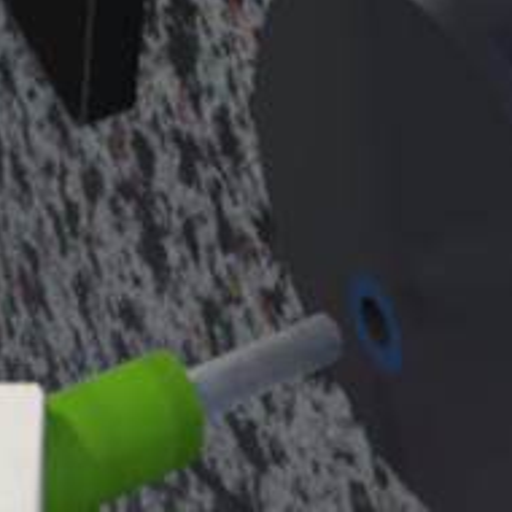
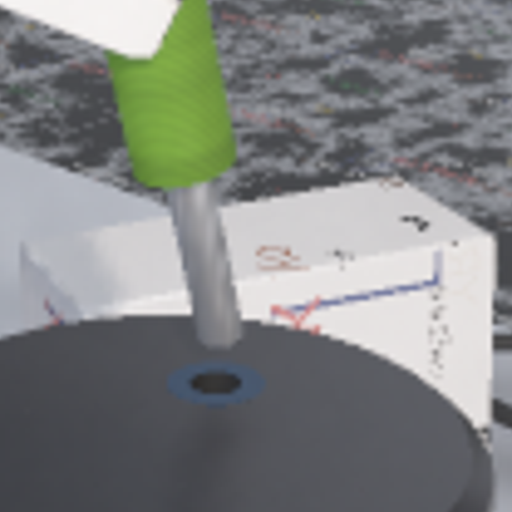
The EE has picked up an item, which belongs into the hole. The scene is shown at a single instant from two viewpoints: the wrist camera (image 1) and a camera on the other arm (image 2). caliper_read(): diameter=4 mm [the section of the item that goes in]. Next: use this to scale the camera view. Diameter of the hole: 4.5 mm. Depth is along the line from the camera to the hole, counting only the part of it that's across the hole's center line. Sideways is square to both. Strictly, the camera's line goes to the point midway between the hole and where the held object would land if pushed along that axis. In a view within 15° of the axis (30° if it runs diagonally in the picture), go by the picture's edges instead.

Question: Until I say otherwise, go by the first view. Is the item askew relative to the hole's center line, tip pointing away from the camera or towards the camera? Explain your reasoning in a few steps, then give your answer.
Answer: If it were straight, the item would be seen about 66° from end-on
It's seen about 54° from end-on
Its tail end leans 66 - 54 = 12° towards the camera, so its tip points away from the camera
So: away
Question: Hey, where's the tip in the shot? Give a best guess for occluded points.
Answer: (332, 334)
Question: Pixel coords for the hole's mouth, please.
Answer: (375, 321)
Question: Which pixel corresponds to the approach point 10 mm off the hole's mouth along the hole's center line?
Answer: (282, 364)
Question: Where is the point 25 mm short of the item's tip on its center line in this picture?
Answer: (101, 437)
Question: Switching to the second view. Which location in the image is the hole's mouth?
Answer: (215, 383)
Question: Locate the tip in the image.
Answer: (222, 339)
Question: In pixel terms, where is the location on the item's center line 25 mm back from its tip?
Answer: (168, 87)
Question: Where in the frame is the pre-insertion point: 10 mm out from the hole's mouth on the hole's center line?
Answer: (213, 279)
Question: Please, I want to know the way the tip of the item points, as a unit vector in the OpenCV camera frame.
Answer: [0.27, 0.85, 0.44]
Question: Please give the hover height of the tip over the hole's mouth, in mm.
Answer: 4.3 mm
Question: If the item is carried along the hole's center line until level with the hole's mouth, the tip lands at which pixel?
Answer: (223, 383)
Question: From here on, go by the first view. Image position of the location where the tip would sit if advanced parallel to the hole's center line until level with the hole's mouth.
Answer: (371, 316)
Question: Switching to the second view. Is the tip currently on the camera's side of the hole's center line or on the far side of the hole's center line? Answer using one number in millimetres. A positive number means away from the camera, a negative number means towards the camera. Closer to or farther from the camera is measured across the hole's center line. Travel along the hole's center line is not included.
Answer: -0.1
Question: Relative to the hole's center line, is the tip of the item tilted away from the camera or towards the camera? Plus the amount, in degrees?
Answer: away, 8°
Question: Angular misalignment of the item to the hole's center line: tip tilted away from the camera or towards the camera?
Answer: away
